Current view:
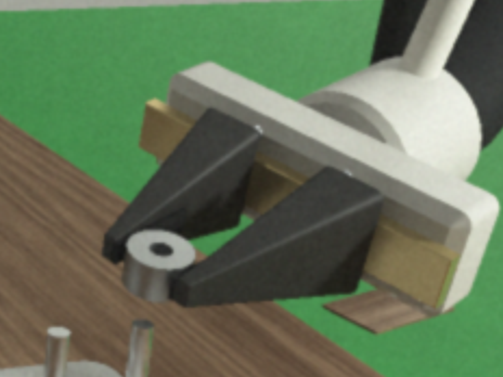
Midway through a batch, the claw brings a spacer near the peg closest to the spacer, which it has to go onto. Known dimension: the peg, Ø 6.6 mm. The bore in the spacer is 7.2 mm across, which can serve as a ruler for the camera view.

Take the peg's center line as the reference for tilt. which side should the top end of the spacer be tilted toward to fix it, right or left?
left
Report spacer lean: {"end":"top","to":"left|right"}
{"end":"top","to":"right"}
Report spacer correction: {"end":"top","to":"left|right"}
{"end":"top","to":"left"}
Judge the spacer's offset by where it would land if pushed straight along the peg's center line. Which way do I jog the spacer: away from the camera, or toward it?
toward
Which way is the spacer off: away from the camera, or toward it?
away
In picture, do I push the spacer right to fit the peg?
No
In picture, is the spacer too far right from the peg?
Yes
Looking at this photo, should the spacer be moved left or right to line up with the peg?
It should be moved left.
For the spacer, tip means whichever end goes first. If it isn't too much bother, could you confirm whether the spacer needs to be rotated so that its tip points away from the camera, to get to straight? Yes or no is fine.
No
